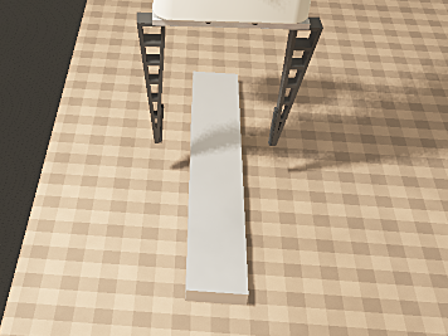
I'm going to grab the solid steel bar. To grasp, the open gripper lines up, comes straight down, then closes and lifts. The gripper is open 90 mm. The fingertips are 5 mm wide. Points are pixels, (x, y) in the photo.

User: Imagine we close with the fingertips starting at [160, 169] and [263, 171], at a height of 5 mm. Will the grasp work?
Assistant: Yes.
